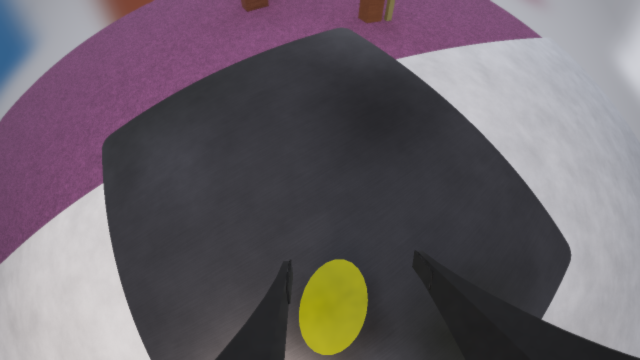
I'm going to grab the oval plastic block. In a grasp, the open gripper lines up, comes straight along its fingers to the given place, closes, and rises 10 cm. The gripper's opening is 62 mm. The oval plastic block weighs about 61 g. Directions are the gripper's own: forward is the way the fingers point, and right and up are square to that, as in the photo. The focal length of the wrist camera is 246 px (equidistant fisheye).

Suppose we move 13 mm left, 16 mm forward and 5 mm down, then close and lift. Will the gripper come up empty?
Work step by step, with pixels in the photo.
Open fingertips: (272, 261) and (381, 255)
Their height above the table: 44 mm
Way in: clear.
The fingers overlap it by 3 mm from their tips.
They meet a corner or a slope.
That's too steep for friction to hold.
Answer: Yes
